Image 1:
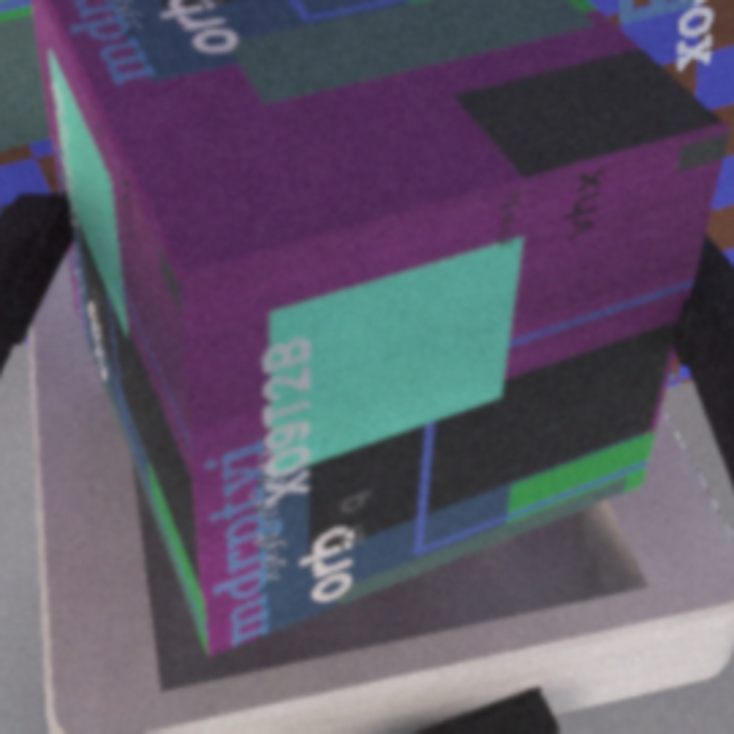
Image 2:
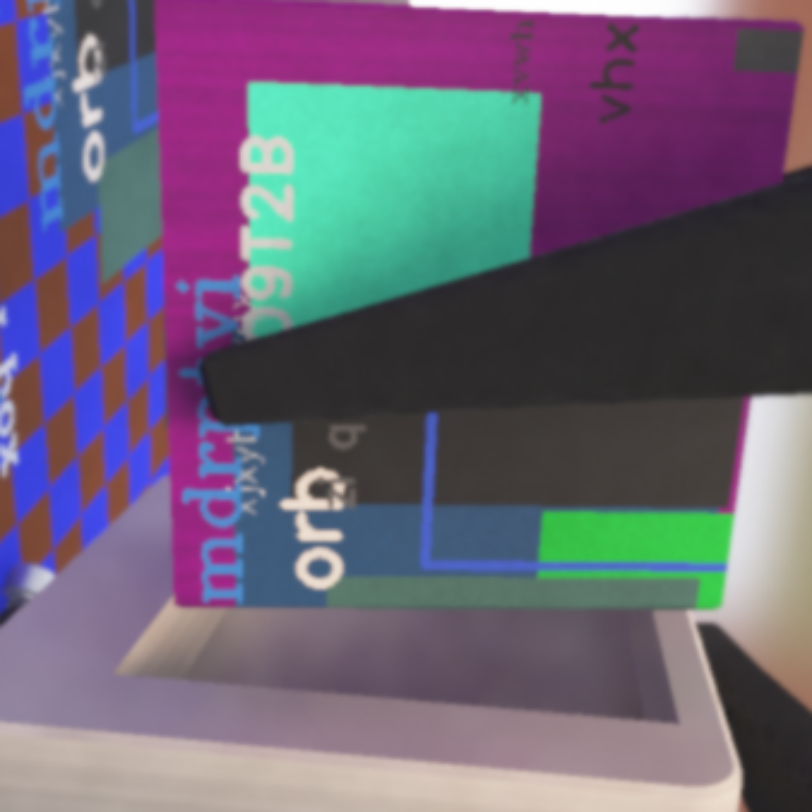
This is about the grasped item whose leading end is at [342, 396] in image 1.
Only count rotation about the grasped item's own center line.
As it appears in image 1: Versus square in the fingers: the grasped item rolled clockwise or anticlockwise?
Anticlockwise
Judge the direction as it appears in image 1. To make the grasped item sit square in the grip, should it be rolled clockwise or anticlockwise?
Clockwise
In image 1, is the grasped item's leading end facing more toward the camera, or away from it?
Away
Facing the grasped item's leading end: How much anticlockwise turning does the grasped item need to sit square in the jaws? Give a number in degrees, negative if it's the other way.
+26
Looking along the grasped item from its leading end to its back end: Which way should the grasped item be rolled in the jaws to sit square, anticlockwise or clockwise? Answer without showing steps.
Anticlockwise
